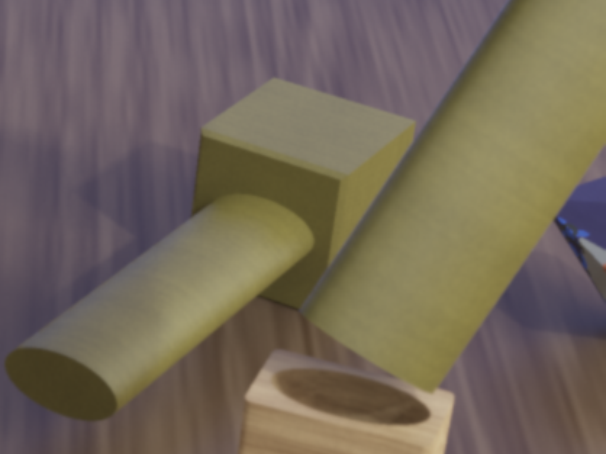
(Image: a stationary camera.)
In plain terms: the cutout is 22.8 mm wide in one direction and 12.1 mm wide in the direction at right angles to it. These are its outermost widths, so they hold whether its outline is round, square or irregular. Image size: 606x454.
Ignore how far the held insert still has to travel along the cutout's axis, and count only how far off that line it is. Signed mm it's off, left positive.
-1.2 mm
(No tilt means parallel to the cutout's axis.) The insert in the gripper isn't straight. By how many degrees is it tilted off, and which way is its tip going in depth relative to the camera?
22°, tip toward the camera
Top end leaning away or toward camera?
away
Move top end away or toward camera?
toward
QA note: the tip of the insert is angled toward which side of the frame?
Left
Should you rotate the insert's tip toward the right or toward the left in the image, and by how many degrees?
Toward the right, 25°
